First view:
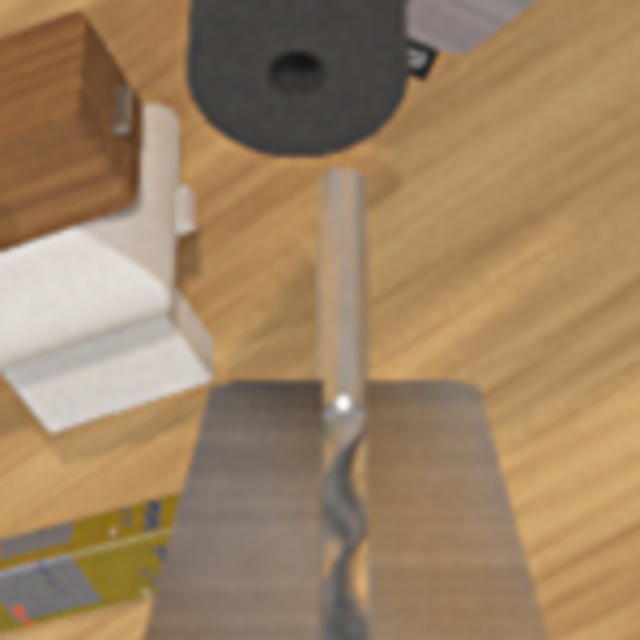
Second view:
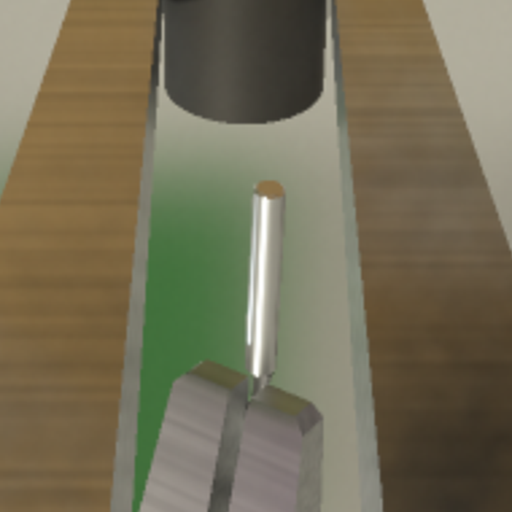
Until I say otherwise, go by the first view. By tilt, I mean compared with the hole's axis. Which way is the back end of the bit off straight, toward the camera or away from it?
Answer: Toward the camera, by 2°.

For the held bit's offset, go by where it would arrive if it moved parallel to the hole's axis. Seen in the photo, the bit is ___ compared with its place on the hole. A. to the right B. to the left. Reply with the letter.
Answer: A

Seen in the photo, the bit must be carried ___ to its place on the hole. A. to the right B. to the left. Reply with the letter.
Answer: B

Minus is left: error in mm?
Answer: 3.3 mm
